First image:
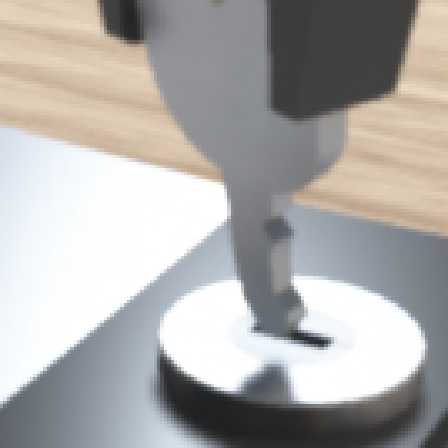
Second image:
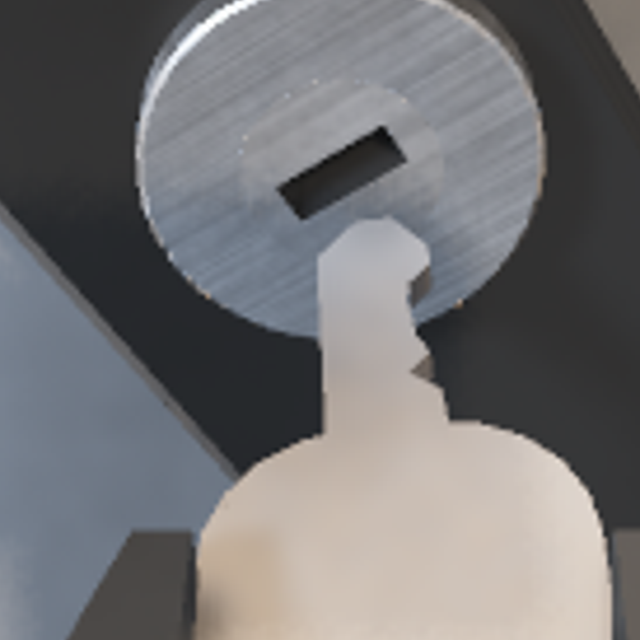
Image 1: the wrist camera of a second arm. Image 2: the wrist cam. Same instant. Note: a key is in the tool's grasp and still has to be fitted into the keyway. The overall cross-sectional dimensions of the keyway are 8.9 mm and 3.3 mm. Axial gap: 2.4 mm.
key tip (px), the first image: (279, 330)
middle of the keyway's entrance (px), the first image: (291, 335)
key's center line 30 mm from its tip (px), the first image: (239, 65)
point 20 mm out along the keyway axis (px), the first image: (305, 155)
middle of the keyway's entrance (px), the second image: (341, 173)
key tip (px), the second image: (375, 232)
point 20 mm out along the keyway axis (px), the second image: (350, 341)
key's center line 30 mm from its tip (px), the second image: (401, 588)
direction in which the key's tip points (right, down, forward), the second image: [-0.06, -0.84, 0.54]
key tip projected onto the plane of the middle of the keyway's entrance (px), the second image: (374, 214)
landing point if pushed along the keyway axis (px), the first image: (277, 351)

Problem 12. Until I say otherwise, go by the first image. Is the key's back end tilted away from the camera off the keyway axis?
no

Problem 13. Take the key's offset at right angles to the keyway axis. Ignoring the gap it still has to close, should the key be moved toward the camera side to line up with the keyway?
No

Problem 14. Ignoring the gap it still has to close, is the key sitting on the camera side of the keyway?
Yes

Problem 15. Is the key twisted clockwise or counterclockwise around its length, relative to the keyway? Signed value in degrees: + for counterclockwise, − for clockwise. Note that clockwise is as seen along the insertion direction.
-26

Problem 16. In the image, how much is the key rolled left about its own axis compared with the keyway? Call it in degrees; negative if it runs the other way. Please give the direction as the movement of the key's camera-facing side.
26

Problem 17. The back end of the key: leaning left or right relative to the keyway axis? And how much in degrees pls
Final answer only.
left, 10°

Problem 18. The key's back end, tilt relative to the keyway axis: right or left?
left

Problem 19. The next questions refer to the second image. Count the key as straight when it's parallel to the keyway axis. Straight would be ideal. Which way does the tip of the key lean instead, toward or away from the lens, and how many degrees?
Toward the lens, 13°
